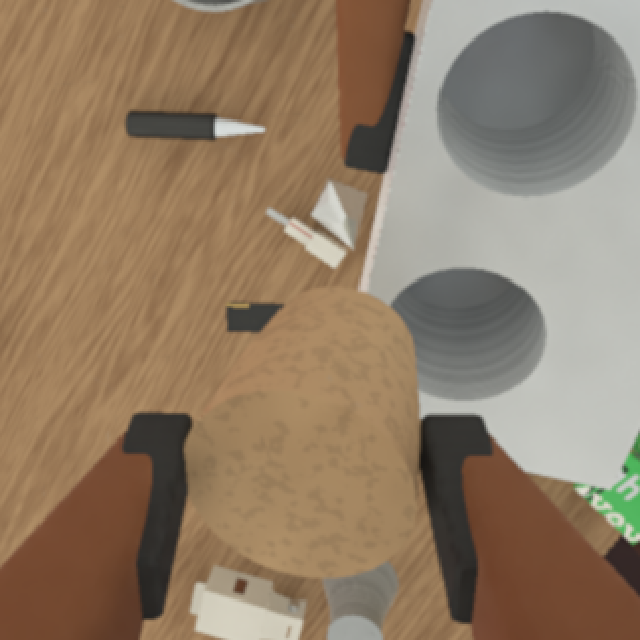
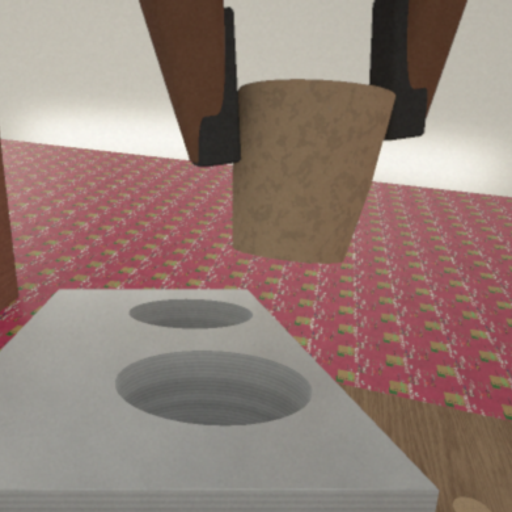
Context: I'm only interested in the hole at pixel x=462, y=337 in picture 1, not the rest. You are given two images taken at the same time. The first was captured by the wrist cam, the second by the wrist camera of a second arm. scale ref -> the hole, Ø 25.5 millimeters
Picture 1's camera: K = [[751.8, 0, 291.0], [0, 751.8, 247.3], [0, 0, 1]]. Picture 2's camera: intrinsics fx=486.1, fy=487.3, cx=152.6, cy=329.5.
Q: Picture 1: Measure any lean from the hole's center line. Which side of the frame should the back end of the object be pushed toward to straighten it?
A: Right
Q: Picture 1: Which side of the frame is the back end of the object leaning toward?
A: Left
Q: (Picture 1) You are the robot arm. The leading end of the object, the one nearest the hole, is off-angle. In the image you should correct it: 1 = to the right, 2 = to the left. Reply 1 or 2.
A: 2
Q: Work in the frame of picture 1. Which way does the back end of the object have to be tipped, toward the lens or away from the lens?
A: Away from the lens
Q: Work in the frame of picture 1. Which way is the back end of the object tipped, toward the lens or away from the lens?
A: Toward the lens
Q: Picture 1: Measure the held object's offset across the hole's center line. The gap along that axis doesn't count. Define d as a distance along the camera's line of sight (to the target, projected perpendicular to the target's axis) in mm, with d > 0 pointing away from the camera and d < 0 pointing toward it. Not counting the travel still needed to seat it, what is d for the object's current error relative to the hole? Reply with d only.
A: -5
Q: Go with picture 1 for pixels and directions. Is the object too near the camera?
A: Yes
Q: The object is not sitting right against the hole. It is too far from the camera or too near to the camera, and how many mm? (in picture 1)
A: Too near to the camera, by 5 mm.
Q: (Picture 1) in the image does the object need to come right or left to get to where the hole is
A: right
